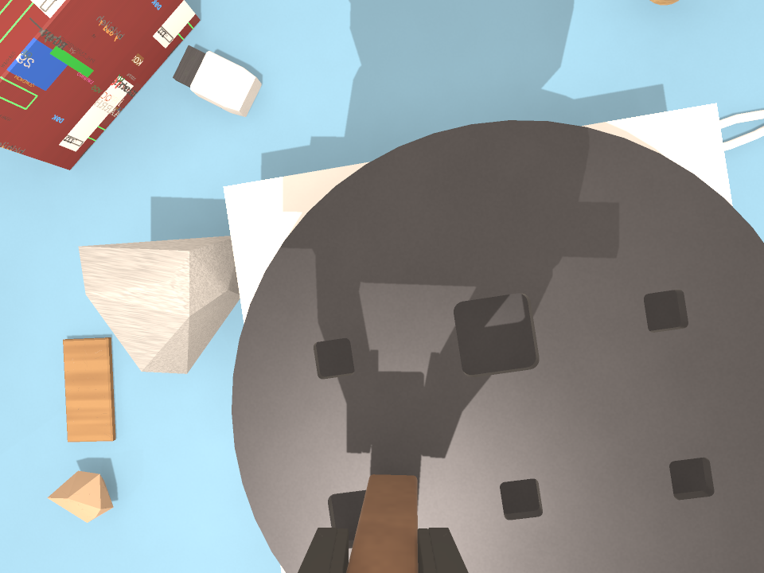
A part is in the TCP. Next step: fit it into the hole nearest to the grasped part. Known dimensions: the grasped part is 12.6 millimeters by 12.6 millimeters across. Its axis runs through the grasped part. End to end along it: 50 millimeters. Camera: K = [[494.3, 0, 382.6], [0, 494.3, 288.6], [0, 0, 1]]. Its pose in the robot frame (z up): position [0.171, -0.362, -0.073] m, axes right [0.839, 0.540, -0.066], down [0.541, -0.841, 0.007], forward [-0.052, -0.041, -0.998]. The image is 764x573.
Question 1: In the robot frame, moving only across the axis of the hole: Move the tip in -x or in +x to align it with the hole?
-x

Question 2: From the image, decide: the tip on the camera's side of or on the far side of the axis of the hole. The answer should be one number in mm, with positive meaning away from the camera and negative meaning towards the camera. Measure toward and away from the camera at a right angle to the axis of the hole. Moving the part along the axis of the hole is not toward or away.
-8.0

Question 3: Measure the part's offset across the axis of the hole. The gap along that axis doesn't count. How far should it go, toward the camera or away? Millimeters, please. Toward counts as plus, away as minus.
-8.0 mm

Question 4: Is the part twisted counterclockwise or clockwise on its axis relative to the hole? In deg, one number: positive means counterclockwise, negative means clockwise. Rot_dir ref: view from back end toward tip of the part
-9

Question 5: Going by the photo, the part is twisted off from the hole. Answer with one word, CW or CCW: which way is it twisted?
CW

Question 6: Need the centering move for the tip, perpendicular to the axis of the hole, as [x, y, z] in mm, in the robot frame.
[-4.4, -10.5, 0.0]

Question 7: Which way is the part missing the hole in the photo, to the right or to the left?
It's missing it to the right.

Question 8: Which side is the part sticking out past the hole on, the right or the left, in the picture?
right

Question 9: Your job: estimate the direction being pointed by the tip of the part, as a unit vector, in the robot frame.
[0.00, 0.00, -1.00]

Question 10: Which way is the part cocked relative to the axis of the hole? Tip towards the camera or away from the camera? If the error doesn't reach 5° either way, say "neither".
neither

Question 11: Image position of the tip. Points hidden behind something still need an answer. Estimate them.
(393, 498)

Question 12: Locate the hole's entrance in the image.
(358, 519)

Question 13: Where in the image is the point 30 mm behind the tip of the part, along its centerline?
(386, 561)

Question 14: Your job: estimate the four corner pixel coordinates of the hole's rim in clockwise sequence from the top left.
(327, 495), (380, 489), (388, 542), (335, 549)

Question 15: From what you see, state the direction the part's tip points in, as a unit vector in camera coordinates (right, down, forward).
[0.07, -0.01, 1.00]

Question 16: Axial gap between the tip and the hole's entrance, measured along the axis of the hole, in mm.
1.3 mm

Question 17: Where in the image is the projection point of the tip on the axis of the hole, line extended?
(357, 521)

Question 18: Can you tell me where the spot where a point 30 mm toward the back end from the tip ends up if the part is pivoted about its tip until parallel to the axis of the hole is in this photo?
(386, 561)

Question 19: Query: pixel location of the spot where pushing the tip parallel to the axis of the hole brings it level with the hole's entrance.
(393, 495)
